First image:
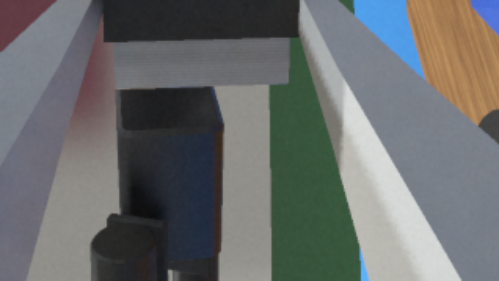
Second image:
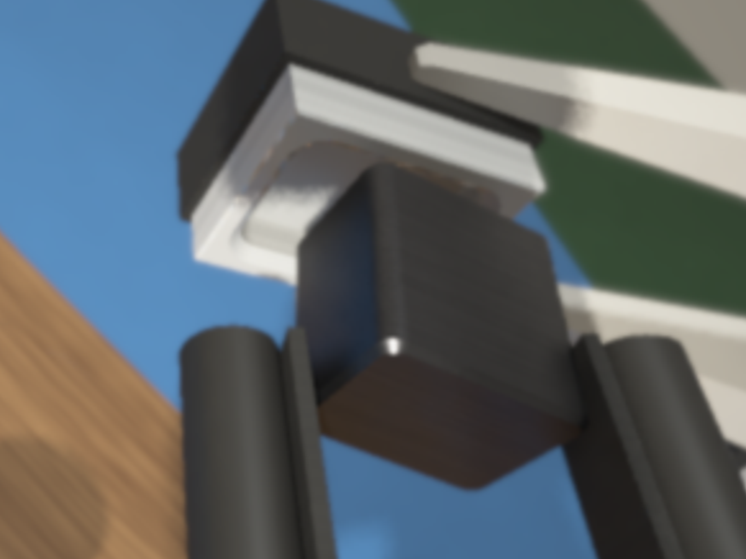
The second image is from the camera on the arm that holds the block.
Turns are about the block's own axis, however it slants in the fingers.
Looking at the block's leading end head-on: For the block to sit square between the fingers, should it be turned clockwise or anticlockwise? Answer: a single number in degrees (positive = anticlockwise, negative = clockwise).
-22
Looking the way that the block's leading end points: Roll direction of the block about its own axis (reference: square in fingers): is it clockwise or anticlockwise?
clockwise
